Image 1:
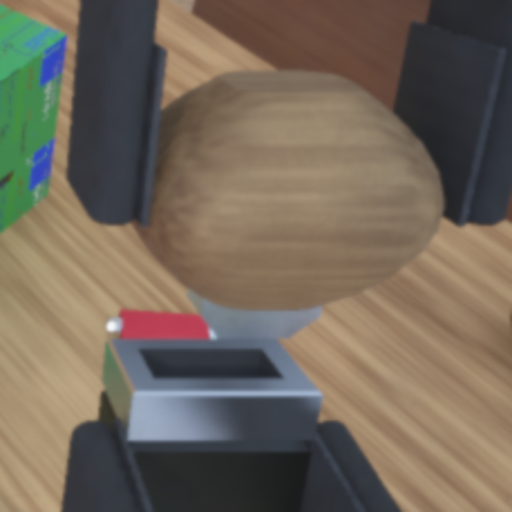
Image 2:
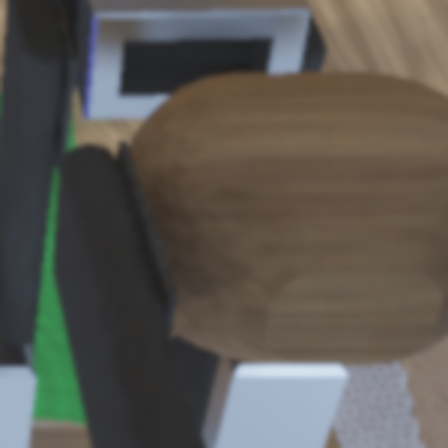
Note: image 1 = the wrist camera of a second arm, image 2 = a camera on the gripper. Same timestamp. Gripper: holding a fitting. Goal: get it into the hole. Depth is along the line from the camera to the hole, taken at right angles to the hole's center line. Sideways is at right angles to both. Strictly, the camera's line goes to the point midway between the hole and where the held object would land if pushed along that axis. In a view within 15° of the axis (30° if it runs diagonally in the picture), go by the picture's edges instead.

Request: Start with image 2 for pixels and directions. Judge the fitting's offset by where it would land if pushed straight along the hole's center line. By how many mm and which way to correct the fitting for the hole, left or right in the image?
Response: 4.0 mm left
